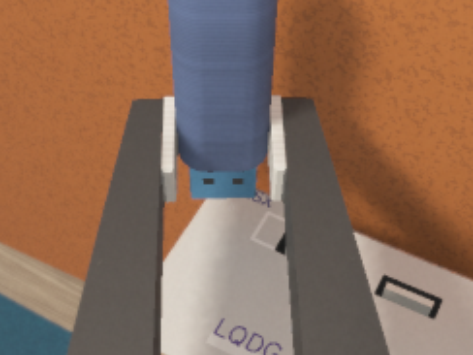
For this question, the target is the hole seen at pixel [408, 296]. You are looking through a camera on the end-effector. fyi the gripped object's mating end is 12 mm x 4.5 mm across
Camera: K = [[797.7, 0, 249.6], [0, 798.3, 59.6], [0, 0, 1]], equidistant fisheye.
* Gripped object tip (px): (223, 189)
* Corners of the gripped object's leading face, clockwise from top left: (191, 179), (254, 178), (255, 198), (190, 199)
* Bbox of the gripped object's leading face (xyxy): [190, 178, 255, 199]
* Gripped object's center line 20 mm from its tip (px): (222, 121)
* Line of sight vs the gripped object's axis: 35°
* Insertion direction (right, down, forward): [-0.02, 0.69, 0.72]
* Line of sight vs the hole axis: 29°
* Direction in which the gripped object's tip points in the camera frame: [-0.02, 0.69, 0.72]
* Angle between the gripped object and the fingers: 90°
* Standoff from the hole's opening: 7.3 mm
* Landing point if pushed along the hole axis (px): (223, 210)
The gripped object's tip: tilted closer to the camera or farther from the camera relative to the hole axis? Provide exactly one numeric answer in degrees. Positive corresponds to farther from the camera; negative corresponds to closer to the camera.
0
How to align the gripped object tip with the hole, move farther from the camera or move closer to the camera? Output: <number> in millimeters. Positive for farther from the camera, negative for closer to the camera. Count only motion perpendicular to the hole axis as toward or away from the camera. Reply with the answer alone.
-11.8
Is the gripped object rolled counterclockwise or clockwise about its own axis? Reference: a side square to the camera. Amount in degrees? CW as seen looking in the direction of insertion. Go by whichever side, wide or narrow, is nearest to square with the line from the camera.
1° counterclockwise
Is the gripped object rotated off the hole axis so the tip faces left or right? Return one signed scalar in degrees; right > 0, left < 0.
0
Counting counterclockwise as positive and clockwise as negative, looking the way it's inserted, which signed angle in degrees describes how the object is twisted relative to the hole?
30°
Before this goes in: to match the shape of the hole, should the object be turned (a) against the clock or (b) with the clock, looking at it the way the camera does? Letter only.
b
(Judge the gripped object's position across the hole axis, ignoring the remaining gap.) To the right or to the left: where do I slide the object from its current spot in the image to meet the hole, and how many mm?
To the right, 37.5 mm
